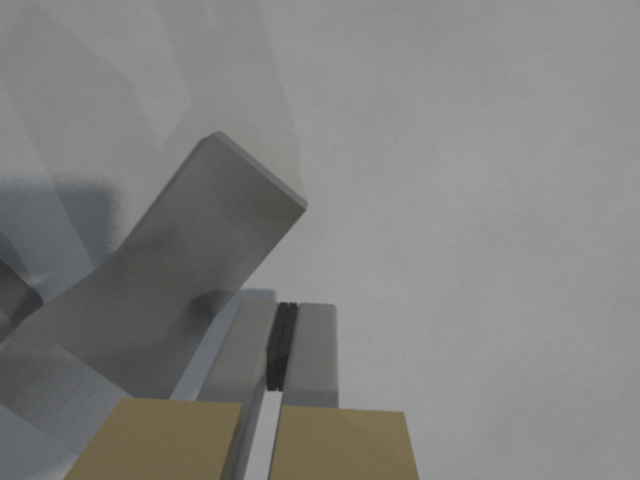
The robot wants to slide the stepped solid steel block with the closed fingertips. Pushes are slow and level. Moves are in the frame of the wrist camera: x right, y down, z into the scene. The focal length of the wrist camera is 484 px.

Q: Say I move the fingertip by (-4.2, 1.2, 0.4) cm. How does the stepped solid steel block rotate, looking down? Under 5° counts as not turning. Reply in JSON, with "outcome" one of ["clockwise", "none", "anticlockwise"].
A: {"outcome": "clockwise"}

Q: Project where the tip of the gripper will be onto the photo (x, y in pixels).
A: (146, 355)
